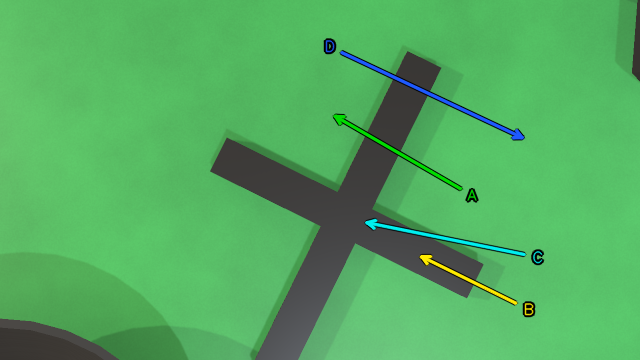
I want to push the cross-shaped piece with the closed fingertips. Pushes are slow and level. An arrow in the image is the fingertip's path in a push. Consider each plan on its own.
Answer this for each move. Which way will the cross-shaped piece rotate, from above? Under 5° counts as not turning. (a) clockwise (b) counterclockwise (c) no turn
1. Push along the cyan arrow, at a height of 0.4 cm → a
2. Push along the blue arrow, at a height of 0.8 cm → a
